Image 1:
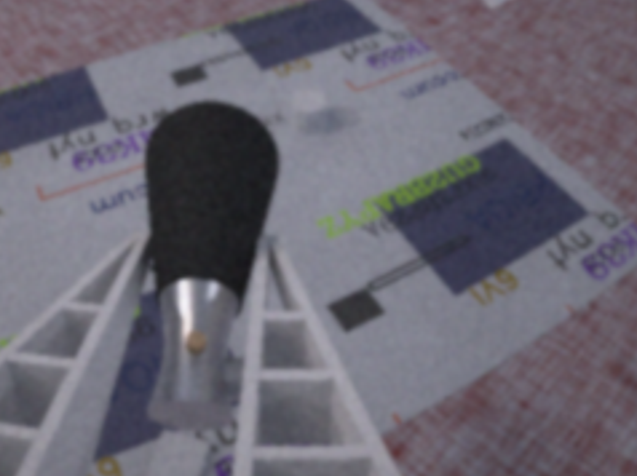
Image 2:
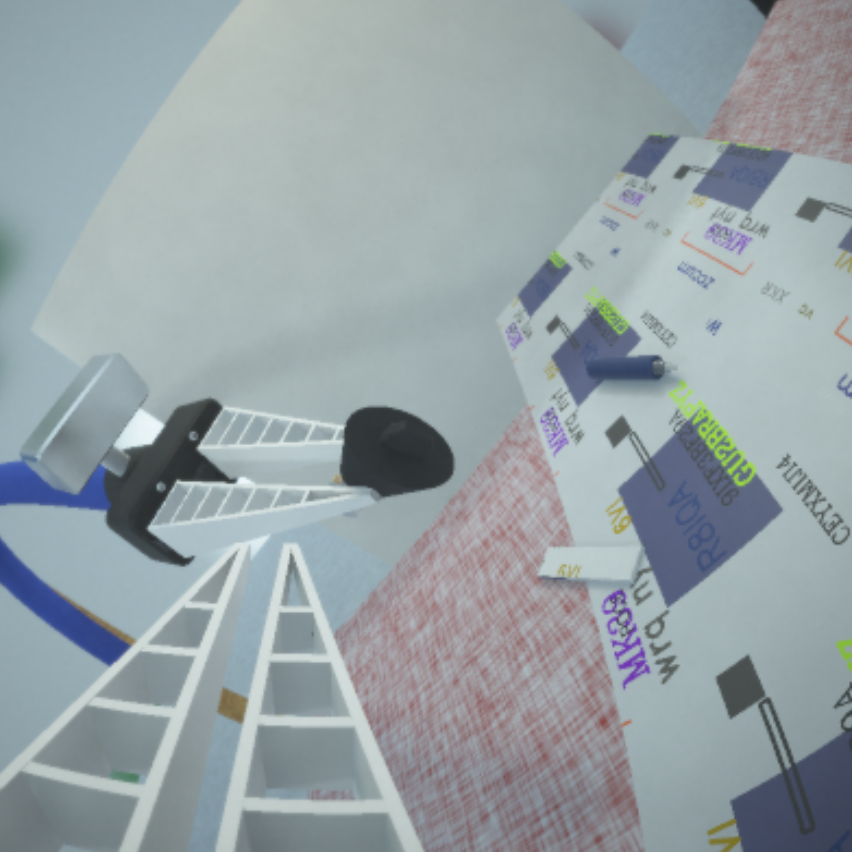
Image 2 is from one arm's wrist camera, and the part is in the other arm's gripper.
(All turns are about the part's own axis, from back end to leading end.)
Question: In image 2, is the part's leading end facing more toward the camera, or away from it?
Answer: Toward
